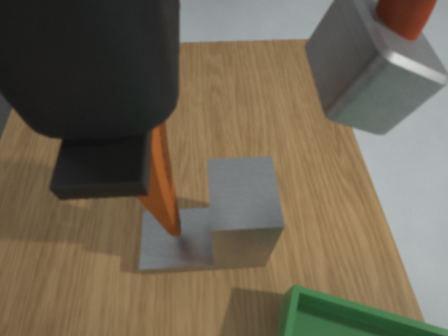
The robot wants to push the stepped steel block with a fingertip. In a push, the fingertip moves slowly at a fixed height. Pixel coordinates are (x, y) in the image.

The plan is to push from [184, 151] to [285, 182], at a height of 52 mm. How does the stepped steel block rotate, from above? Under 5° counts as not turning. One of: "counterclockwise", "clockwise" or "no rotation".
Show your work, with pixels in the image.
In the image, it goes mostly right.
The center of mass is at [226, 224]. Projected to the push's height, it's at [226, 208].
The push's line passes above the center of mass.
Pushing right, above the center of mass, turns it clockwise.
Answer: clockwise
